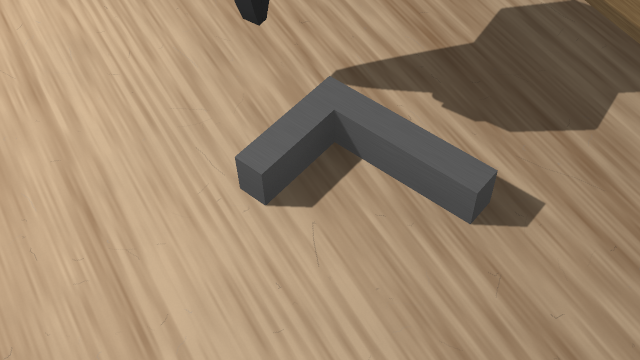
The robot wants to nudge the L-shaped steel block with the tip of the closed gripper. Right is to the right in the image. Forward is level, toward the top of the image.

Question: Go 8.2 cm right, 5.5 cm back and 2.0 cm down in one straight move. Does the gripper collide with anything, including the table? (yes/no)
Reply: no
